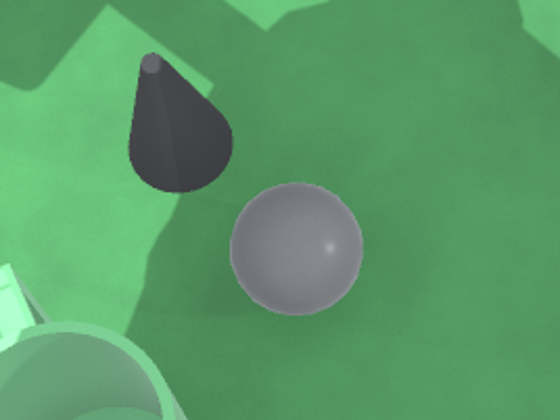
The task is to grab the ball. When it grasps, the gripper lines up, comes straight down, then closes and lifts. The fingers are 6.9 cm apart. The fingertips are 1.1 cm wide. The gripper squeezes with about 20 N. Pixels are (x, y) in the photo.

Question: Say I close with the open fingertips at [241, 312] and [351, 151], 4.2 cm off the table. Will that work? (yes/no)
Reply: no
